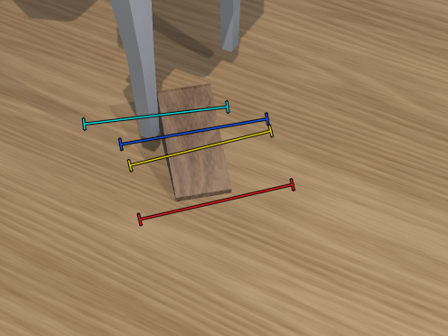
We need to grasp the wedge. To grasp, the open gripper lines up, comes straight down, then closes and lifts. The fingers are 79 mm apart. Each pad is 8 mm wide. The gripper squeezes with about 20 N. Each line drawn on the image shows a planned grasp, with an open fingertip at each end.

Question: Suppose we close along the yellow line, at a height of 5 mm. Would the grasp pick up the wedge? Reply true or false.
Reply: true
